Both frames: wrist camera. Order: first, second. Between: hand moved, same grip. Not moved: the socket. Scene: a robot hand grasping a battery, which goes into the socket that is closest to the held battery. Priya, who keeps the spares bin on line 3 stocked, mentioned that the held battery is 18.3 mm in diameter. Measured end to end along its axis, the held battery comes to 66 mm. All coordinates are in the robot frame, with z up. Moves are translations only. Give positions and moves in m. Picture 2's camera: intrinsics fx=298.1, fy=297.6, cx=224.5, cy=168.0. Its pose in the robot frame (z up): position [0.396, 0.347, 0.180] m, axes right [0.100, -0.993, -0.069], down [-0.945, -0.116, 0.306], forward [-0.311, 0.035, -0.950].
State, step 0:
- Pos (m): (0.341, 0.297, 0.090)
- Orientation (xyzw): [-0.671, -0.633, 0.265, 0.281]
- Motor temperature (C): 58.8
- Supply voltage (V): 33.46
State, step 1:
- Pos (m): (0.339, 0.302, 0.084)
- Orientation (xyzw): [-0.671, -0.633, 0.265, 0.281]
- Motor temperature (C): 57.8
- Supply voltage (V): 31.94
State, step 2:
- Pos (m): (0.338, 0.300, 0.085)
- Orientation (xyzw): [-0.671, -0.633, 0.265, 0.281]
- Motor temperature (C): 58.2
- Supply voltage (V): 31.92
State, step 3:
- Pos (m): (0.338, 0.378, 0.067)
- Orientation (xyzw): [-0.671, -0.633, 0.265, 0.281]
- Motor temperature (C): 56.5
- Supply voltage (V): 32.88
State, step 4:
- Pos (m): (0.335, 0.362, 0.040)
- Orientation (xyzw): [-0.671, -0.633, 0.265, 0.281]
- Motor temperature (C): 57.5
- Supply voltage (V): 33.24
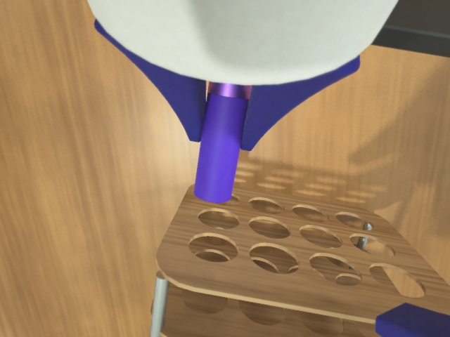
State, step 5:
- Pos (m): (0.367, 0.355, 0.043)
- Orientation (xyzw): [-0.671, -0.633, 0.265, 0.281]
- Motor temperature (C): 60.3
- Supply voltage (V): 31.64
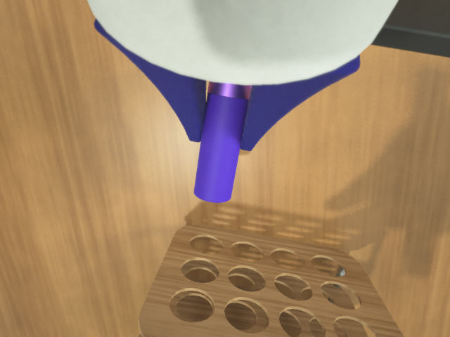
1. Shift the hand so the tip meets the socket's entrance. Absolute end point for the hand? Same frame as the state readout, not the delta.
(0.324, 0.358, 0.043)
